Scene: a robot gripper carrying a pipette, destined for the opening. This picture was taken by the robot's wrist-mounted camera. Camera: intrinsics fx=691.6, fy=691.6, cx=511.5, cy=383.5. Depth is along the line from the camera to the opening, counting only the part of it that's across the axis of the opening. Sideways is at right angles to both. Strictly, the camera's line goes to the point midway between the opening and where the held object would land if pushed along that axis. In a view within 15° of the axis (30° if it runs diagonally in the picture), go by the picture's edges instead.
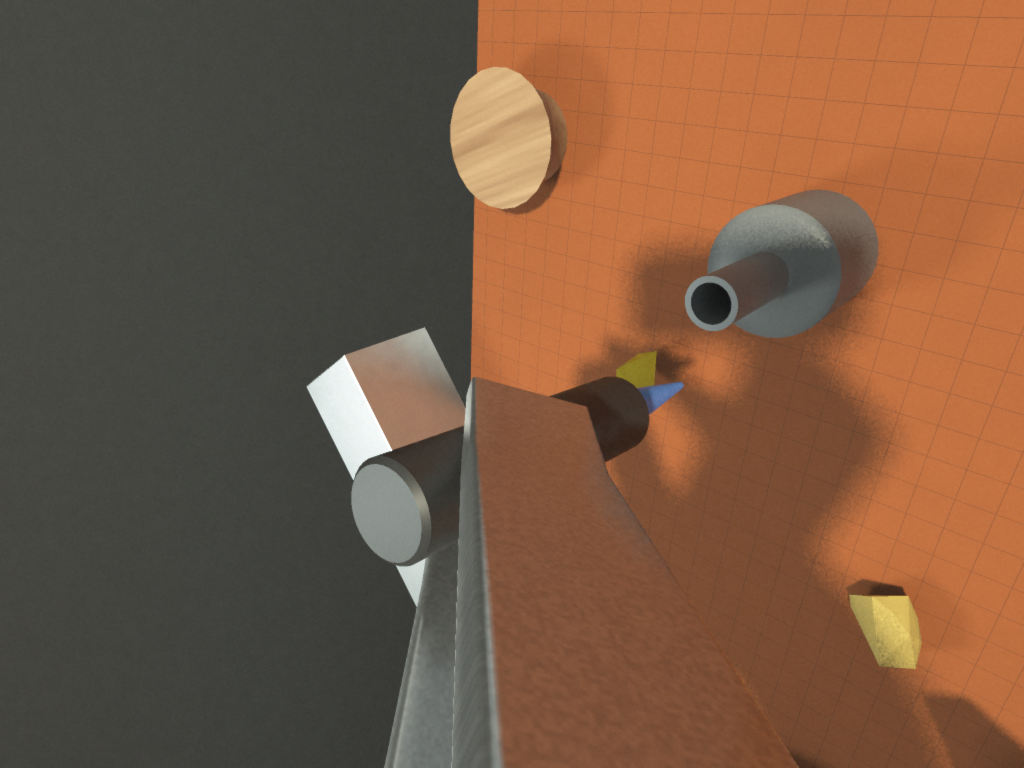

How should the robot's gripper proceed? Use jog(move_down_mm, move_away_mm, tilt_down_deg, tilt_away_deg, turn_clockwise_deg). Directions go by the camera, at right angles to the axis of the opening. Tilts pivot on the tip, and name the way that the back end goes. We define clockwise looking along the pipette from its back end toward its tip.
jog(-14.5, -16.3, 5, 7, 0)
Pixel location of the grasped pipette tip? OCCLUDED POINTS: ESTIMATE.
(679, 385)
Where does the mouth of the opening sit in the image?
(710, 303)
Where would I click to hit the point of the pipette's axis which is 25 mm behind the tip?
(635, 404)
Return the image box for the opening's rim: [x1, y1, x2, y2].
[690, 282, 731, 324]
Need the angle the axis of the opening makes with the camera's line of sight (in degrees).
29
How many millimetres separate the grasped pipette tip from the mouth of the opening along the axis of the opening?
7.4 mm
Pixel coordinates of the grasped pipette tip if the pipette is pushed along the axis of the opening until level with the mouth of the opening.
(692, 377)
